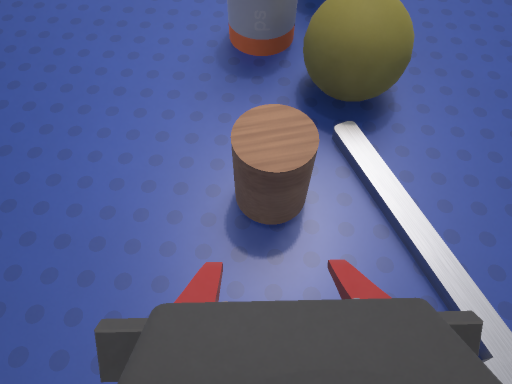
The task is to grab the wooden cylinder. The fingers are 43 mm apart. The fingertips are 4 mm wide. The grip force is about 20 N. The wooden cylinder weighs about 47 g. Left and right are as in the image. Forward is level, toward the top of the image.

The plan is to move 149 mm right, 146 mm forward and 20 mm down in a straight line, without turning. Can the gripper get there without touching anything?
Yes.
